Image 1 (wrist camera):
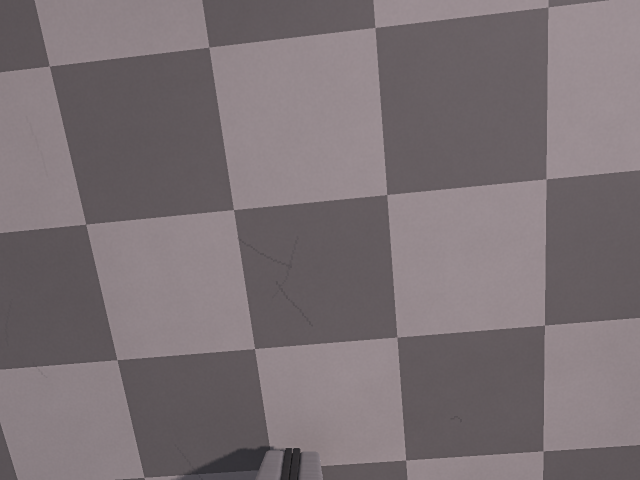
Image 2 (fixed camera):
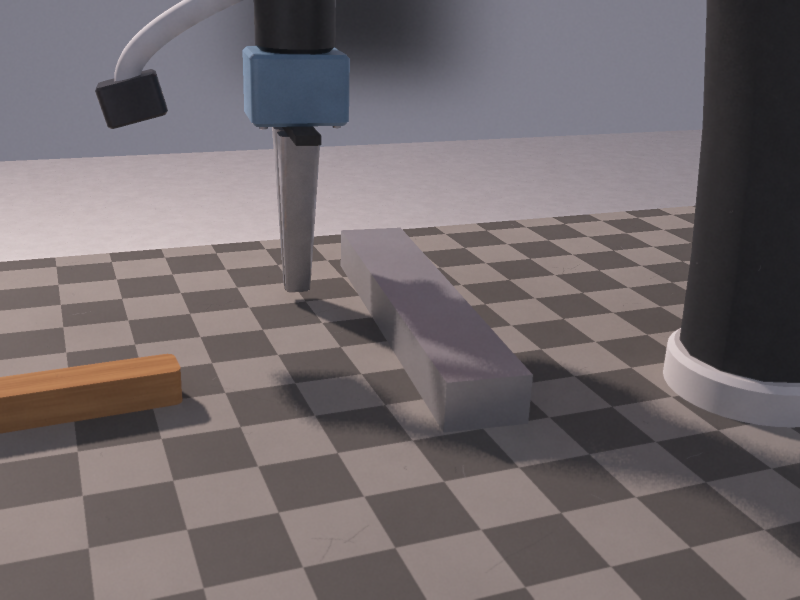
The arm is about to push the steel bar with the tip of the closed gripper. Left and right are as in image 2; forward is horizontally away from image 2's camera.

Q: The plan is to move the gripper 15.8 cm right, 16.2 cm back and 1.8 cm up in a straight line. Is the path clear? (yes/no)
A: no
